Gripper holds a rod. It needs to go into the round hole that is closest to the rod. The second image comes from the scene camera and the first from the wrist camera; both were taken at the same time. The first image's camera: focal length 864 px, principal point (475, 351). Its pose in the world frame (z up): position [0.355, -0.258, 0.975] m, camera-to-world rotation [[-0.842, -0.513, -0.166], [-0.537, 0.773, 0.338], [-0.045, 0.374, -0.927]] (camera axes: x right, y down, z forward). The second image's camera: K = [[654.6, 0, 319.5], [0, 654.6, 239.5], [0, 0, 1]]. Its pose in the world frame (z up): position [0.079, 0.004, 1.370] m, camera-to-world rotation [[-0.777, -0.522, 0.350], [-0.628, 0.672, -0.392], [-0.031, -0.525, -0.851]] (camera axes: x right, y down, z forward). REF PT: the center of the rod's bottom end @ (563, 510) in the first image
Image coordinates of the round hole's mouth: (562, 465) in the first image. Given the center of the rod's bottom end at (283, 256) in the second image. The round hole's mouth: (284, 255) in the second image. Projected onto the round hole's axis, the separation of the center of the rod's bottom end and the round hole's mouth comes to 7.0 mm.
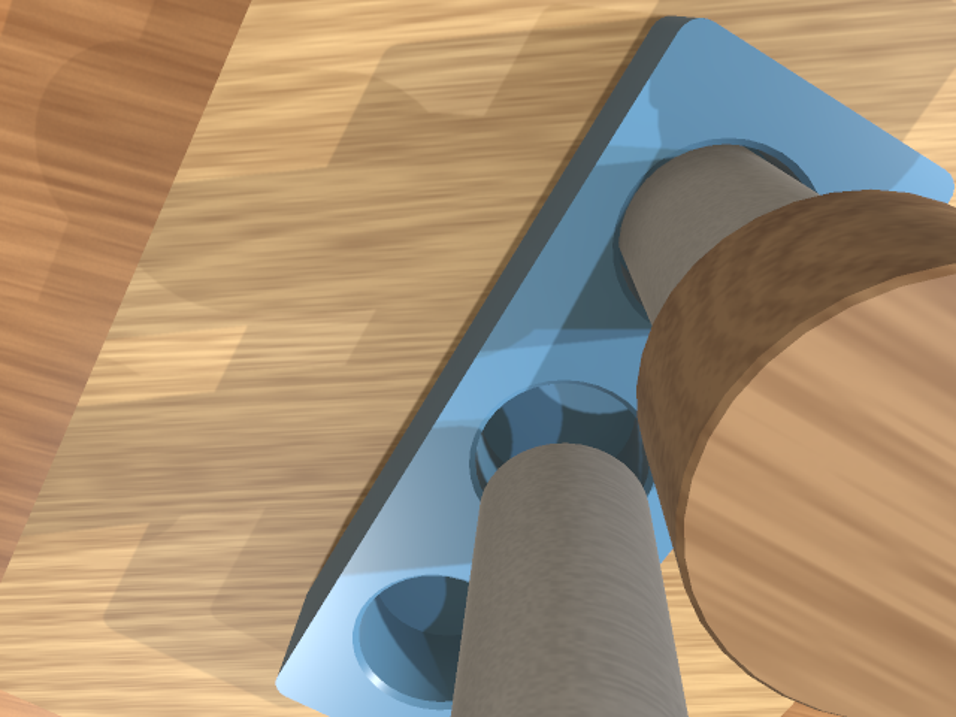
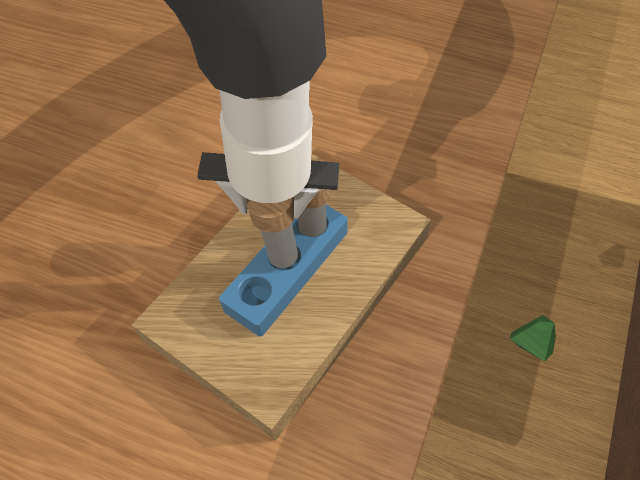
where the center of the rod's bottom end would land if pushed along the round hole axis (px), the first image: (561, 488)
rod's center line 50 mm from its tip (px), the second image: (276, 227)
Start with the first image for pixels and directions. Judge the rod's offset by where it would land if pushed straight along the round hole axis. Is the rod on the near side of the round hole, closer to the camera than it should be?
No
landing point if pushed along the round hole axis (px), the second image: (283, 259)
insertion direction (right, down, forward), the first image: [0.04, -0.37, 0.93]
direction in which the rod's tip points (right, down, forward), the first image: [0.08, -0.39, 0.92]
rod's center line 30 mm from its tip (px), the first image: (566, 641)
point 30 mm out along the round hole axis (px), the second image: (281, 238)
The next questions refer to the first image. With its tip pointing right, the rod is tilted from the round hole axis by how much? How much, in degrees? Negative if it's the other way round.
+2
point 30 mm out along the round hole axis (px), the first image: (573, 576)
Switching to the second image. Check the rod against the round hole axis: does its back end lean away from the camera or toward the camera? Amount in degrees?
toward, 1 deg
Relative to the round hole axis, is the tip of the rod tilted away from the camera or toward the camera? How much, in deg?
away, 1 deg
